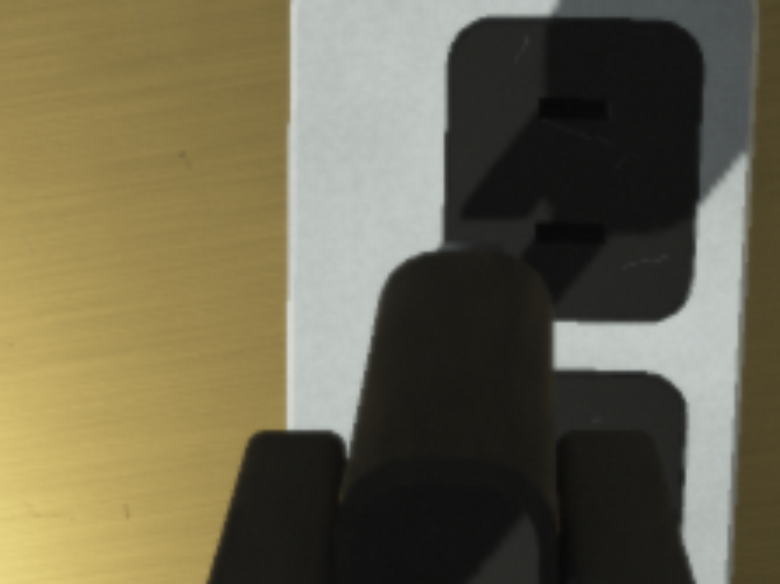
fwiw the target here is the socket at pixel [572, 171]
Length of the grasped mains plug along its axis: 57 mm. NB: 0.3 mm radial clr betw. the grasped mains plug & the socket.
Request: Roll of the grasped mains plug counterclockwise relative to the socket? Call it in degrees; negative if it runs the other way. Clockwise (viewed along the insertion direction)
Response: 1

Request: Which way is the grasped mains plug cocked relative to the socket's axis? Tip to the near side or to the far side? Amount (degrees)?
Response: 0 degrees

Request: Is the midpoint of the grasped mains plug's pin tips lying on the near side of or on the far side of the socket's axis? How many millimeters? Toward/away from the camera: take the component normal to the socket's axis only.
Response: 12.6 mm to the far side

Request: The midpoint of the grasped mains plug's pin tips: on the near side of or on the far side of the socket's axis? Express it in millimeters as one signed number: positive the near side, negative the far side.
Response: -12.6

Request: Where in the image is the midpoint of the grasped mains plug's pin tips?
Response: (471, 310)

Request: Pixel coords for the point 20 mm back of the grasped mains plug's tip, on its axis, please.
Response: (463, 400)

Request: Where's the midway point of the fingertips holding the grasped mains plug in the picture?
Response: (451, 497)

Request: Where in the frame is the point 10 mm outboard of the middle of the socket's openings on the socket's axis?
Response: (577, 206)

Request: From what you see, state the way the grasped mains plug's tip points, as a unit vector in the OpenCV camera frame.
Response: [0.04, -0.18, 0.98]

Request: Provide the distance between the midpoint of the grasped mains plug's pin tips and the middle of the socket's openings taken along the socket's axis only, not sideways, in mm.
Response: 2.3

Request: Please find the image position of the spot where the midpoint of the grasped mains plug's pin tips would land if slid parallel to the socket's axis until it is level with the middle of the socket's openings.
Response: (471, 301)

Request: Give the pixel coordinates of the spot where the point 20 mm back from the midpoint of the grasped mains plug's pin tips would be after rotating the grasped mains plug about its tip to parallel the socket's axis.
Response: (471, 398)
